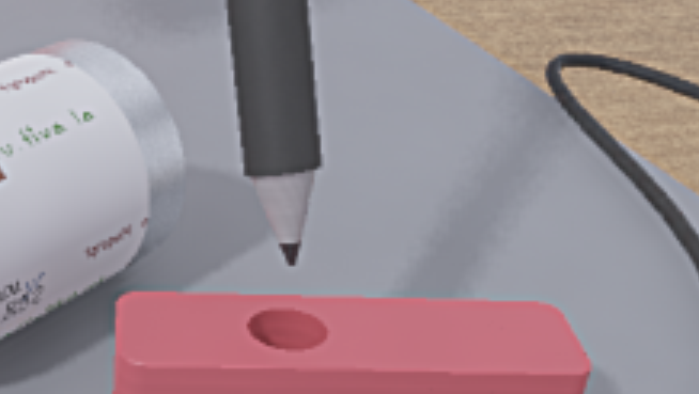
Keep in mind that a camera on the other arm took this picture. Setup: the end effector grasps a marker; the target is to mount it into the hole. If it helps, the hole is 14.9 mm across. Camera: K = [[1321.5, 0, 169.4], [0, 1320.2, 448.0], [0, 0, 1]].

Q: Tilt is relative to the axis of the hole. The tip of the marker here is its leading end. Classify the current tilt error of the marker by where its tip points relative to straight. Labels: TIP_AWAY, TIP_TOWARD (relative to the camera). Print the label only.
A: TIP_TOWARD

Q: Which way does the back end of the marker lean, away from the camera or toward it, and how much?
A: Away from the camera, 17 degrees.

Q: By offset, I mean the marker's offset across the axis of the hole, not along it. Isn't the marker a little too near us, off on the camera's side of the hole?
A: No

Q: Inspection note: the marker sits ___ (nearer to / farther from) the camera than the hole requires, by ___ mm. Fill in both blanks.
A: Farther from, 9.0 mm

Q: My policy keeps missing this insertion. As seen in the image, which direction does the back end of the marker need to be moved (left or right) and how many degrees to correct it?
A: Right, 13 degrees

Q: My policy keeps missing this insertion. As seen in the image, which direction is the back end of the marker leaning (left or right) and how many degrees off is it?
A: Left, 13 degrees

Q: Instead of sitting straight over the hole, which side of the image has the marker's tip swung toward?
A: Right
